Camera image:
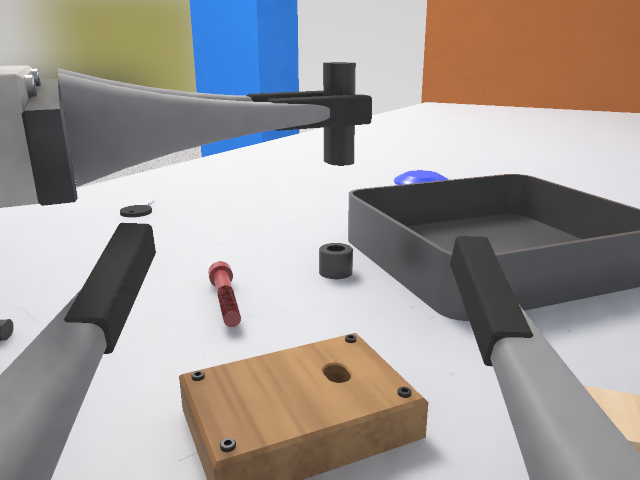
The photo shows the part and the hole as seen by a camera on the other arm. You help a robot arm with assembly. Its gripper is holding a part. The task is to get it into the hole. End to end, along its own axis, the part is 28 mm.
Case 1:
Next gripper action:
It's lined up and straight, so guide it straight in.

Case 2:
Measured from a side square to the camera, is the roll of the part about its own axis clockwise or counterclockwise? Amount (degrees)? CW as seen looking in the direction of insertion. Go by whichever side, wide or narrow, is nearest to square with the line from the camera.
26.6° counterclockwise

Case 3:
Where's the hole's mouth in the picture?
[336, 372]

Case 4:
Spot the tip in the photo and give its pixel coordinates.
[338, 162]

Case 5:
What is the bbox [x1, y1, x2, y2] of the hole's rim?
[323, 363, 350, 381]

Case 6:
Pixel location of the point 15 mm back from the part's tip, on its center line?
[339, 110]

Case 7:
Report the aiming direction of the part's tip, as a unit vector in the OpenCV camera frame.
[0.01, 0.94, 0.34]

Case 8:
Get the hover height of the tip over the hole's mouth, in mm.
72.8

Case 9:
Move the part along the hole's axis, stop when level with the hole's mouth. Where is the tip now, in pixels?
[336, 372]

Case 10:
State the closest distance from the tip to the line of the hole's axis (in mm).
0.0
